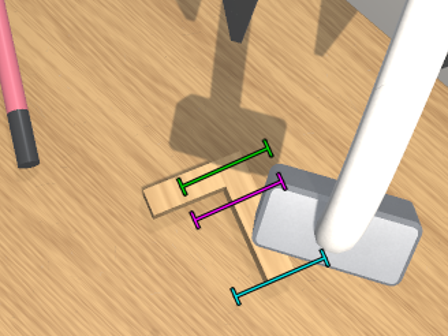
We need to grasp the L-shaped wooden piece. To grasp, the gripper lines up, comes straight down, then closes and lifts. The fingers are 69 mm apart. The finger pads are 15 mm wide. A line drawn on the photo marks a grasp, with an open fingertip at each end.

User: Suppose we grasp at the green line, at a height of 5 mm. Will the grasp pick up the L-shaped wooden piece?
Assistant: No
